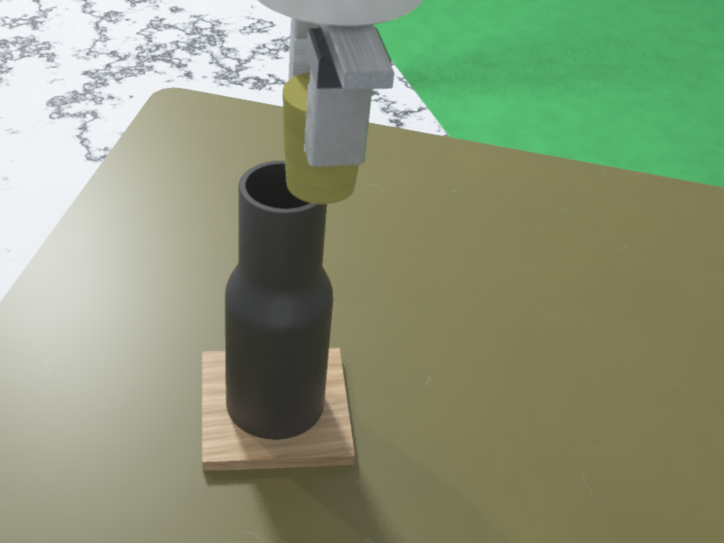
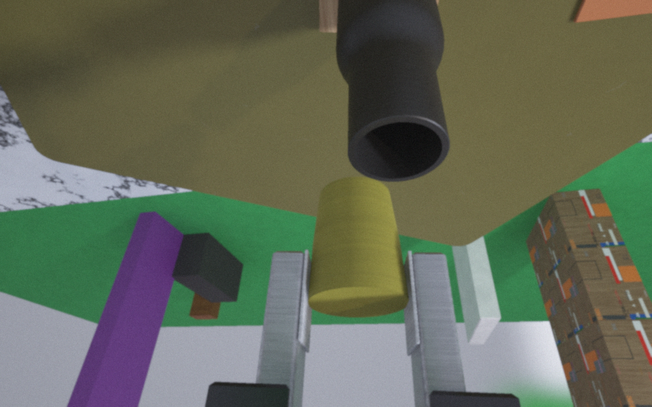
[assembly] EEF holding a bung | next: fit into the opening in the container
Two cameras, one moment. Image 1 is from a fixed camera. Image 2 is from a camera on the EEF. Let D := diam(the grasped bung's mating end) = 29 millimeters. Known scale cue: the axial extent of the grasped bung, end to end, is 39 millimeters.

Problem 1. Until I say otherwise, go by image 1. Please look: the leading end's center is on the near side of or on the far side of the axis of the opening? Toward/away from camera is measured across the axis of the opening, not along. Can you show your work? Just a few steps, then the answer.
Image 1: leading end at [320, 184], opening at [283, 185]
Image 2: leading end at [354, 197], opening at [397, 153]
Let g be the gap along the axis, d the offset away from image 1's camera, and s the offset to the right in image 1
s ≈ 14.2 mm
In image 1 it looks 1.2 mm out along the axis: 0.81 g + 0.59 d - 0.01 s = 1.2
In image 2 it looks -16.7 mm across the axis (right is positive): 0.94 d - 0.34 s = -16.7
Solving: g = 10.9 mm, d = -12.6 mm
Final answer: Near side
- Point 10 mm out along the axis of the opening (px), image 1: [284, 164]
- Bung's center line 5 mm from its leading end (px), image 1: [321, 173]
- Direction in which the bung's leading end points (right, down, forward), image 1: [-0.07, 0.77, 0.63]
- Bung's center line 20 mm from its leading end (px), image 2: [356, 247]
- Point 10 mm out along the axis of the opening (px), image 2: [399, 176]
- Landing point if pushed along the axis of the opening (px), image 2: [354, 173]
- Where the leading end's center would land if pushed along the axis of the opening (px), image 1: [319, 207]
